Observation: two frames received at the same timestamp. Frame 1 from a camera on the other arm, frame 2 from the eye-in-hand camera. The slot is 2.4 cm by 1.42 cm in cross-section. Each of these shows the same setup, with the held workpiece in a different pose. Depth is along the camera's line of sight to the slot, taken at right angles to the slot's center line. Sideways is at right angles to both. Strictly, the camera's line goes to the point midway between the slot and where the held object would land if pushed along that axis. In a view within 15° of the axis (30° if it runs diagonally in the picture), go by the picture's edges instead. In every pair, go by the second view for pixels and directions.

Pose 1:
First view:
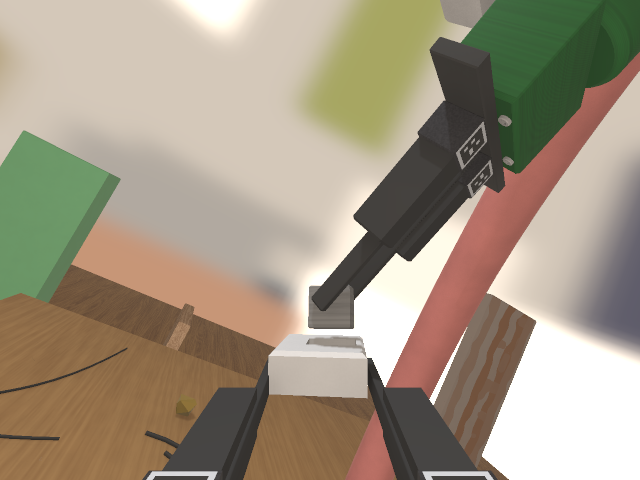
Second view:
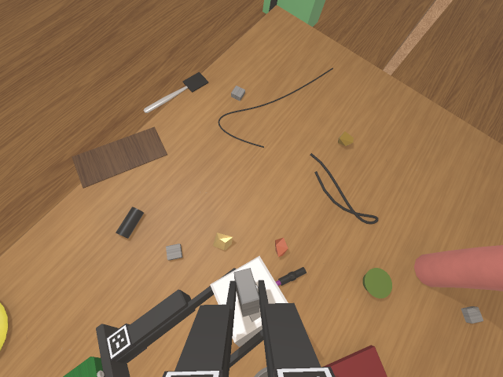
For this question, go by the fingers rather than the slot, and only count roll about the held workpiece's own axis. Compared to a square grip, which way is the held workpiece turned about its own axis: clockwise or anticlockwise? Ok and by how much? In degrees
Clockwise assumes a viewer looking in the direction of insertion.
Anticlockwise, 15°
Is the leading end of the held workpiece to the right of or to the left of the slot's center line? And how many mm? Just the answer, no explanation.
Left, 3.5 mm
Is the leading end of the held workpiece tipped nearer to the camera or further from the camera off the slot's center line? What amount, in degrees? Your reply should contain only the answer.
0°

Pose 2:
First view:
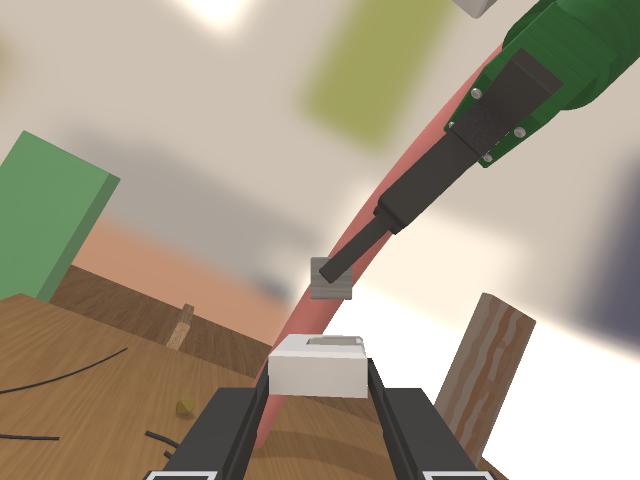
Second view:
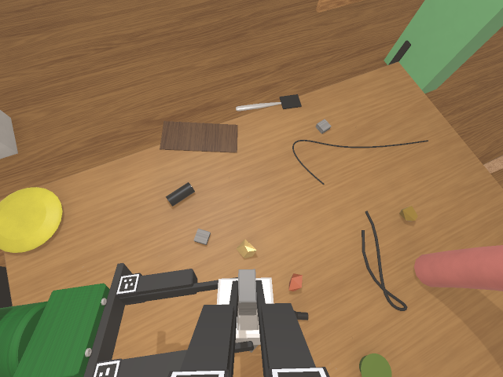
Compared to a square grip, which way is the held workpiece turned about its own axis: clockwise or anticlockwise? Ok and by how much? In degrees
0°
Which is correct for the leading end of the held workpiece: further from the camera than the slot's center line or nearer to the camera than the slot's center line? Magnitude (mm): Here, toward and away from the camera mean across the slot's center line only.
0.0 mm
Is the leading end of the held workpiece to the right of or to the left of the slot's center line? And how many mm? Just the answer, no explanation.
0.0 mm
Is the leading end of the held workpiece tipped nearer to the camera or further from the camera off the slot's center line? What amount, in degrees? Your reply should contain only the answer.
0°

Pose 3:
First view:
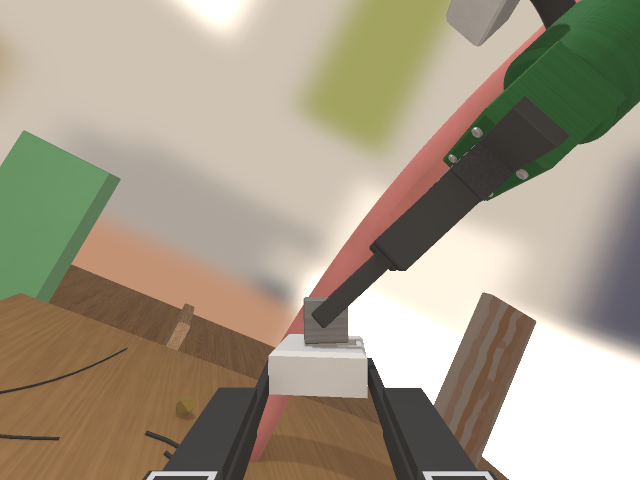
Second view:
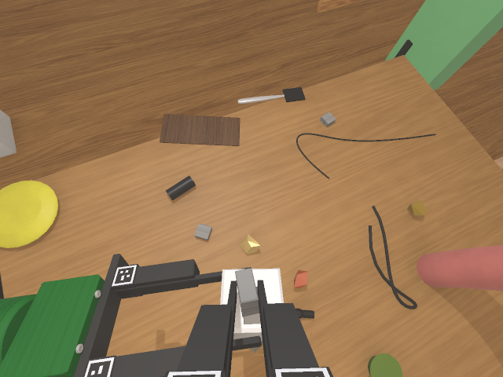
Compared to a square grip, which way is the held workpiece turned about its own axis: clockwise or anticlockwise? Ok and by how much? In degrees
Anticlockwise, 10°
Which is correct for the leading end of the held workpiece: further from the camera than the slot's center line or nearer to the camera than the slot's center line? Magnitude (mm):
Further, 2.6 mm
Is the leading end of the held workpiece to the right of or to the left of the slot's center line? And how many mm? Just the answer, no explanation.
Left, 4.4 mm
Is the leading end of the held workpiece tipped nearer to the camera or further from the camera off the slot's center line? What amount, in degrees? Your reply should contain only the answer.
0°

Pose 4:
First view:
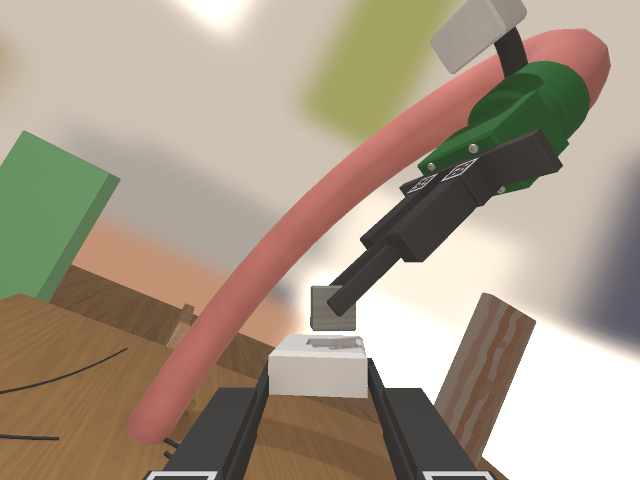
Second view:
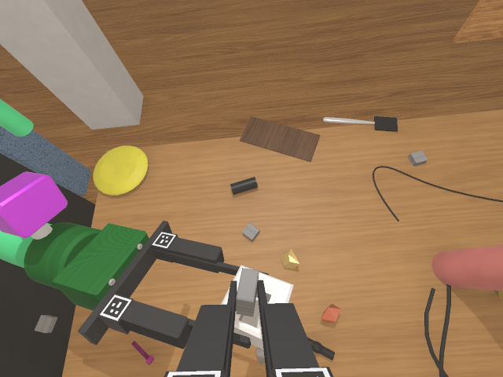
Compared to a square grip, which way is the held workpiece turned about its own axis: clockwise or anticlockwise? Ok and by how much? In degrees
Clockwise, 11°
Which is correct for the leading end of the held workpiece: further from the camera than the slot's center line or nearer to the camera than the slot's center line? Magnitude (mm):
Further, 1.2 mm
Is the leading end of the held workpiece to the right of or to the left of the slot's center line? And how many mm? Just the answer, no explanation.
Left, 5.7 mm
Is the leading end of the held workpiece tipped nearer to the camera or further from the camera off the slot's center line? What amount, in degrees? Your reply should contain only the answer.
0°

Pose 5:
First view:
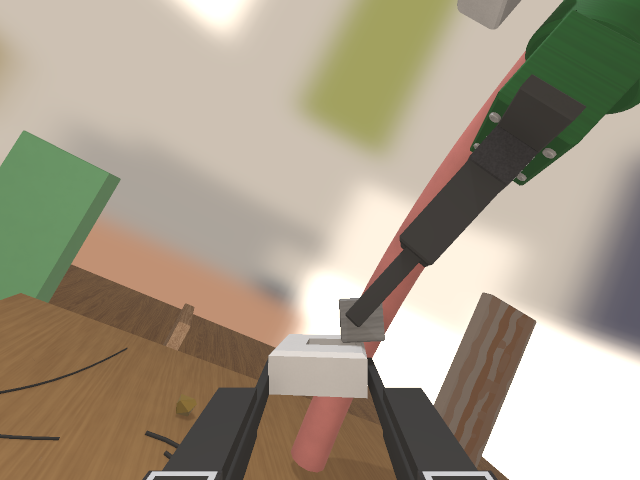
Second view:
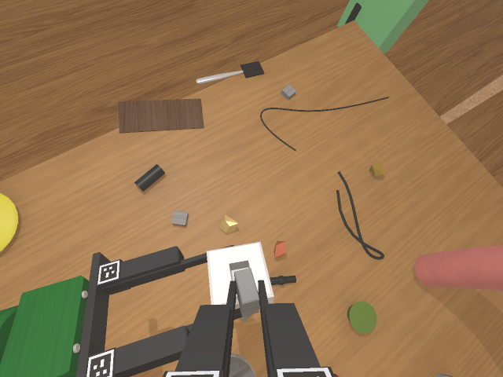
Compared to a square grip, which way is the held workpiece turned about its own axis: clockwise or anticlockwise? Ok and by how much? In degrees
Anticlockwise, 14°
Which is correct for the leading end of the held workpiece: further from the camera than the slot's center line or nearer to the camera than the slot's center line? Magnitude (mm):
Nearer, 15.0 mm
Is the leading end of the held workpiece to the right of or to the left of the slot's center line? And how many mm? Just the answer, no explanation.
Right, 2.4 mm
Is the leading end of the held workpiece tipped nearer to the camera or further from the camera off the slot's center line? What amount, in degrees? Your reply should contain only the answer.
Nearer, 4°

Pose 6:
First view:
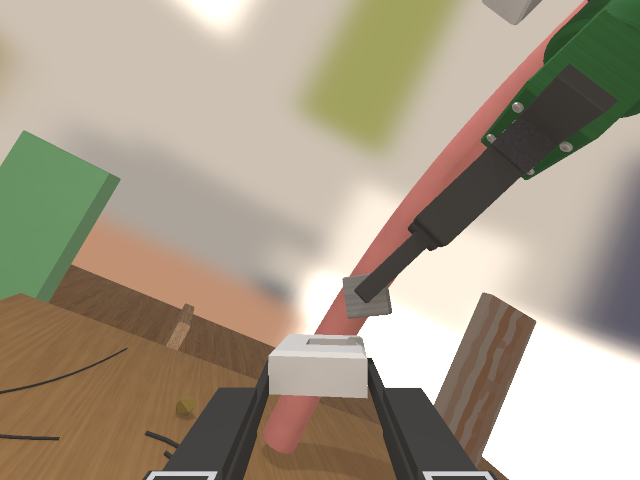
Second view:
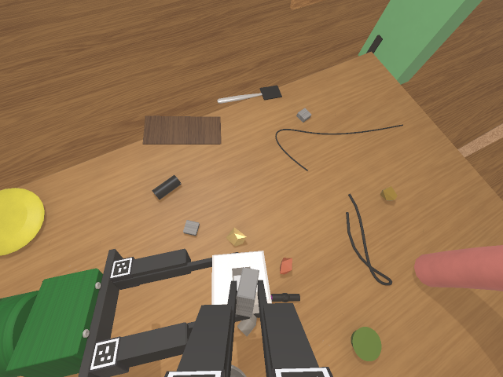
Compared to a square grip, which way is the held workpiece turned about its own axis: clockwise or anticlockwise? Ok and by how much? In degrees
Clockwise, 10°
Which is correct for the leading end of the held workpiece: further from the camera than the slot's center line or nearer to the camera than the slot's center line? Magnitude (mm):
Nearer, 19.0 mm
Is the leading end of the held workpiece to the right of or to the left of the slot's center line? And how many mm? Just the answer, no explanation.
Right, 2.0 mm
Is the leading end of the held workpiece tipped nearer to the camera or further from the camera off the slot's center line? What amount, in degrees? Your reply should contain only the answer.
Nearer, 8°
